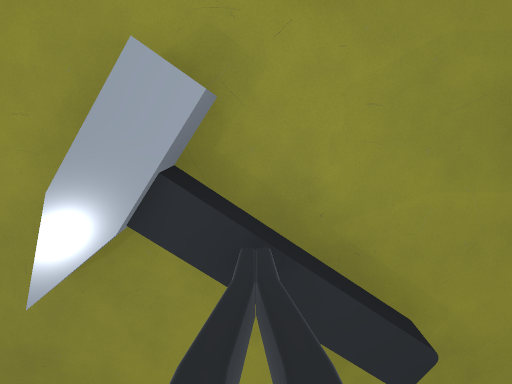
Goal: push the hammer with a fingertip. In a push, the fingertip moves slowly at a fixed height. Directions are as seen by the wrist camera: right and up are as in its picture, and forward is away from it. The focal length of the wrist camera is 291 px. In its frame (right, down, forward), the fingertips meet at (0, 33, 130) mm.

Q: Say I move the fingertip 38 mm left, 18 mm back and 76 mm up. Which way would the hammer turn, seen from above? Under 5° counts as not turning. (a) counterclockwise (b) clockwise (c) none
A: a

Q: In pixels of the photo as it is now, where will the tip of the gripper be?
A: (156, 79)

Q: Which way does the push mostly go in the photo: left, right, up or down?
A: up

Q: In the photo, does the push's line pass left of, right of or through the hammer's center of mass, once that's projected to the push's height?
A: Right of it

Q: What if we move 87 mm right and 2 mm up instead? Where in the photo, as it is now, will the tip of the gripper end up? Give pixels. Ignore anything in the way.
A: (451, 260)

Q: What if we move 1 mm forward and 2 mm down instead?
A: (255, 268)

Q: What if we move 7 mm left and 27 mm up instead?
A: (239, 203)

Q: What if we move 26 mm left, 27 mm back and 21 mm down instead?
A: (181, 345)
